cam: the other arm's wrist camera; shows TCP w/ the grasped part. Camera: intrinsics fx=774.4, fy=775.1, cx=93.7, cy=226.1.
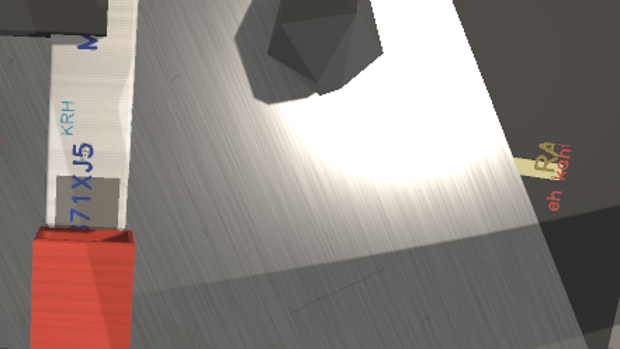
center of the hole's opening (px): (85, 234)
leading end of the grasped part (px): (85, 224)
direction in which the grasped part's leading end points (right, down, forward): [-0.04, 0.98, 0.20]

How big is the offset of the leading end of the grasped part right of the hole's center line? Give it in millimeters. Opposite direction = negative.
0.0
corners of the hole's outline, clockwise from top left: (44, 227), (127, 231), (128, 242), (40, 238)
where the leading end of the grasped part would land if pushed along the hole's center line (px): (85, 234)

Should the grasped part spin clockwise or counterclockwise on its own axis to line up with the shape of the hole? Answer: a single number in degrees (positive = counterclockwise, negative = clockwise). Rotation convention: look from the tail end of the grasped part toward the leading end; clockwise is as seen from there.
0
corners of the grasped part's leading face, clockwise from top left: (51, 219), (121, 222), (122, 230), (47, 227)
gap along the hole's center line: 2.0 mm

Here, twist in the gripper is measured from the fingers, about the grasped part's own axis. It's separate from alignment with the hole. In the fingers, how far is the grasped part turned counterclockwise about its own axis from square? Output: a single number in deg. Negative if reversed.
0
